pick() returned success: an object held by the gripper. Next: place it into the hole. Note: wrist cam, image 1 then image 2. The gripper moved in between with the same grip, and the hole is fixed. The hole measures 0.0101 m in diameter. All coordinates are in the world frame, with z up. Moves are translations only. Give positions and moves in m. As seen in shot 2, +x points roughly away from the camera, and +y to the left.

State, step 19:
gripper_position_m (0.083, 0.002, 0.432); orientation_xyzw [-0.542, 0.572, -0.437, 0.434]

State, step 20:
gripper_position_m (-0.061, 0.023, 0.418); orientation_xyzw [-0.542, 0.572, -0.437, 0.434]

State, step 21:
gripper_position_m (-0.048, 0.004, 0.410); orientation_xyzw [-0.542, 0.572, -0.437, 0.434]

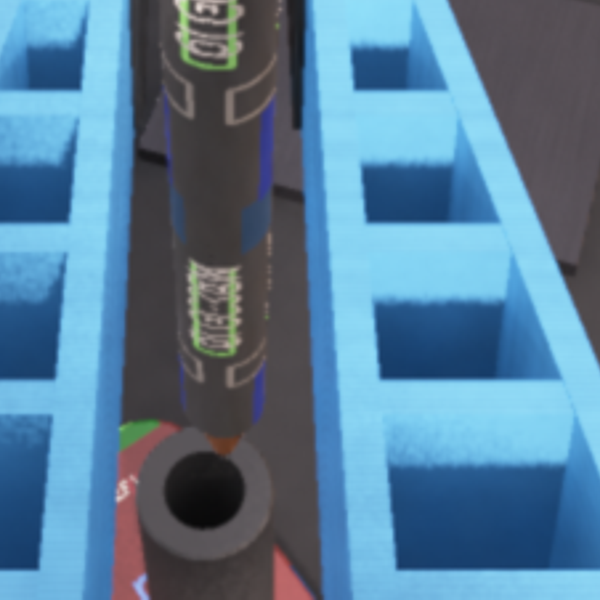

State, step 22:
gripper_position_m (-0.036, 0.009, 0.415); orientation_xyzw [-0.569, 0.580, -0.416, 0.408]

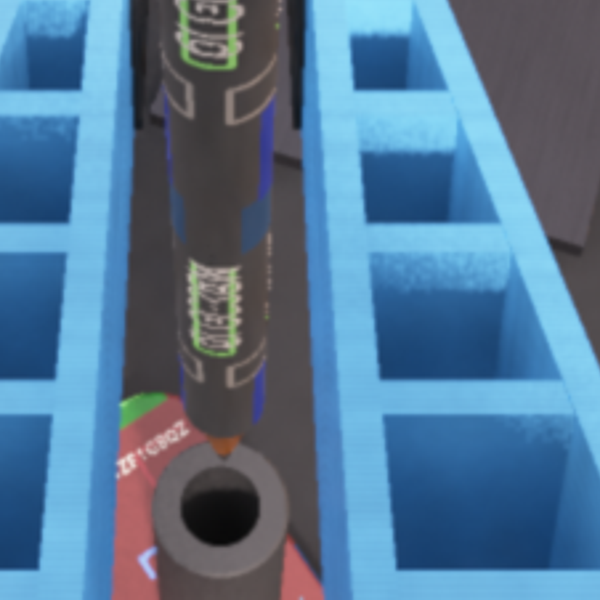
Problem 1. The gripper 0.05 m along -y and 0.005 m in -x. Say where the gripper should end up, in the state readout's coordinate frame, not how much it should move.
(-0.041, -0.041, 0.415)
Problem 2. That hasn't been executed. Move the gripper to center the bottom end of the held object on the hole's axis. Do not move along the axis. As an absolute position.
(-0.036, 0.009, 0.415)
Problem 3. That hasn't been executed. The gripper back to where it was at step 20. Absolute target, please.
(-0.061, 0.023, 0.418)
